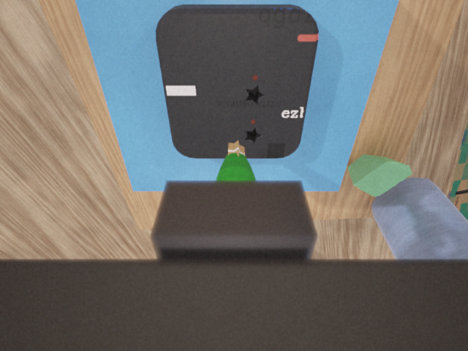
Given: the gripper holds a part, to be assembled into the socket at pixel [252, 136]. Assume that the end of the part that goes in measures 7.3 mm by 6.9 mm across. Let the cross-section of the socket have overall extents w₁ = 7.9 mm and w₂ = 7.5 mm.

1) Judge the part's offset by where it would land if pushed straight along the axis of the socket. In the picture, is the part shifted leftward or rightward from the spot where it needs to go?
It's shifted leftward.
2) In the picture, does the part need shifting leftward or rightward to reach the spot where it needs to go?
It needs shifting rightward.
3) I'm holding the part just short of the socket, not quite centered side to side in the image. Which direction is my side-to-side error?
Leftward.
